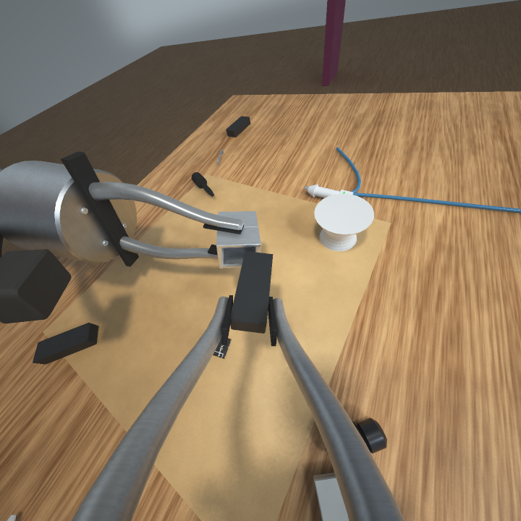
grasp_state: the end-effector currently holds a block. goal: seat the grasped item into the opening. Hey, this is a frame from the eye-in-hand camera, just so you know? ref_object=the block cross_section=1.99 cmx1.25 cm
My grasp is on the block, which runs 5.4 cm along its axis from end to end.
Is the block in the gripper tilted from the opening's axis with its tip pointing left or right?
Right

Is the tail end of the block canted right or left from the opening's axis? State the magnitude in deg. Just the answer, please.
Left, 12°

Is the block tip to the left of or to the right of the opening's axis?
Right

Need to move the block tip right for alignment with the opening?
No

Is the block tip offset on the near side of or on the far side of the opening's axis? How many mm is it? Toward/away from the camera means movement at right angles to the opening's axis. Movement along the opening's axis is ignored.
Near side, 6 mm

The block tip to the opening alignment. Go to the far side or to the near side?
Far side

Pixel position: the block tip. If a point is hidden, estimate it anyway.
(258, 257)

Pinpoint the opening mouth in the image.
(239, 257)

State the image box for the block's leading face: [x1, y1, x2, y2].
[246, 251, 271, 264]

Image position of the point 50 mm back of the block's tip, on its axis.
(248, 320)

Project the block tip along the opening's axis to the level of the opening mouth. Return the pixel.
(257, 249)
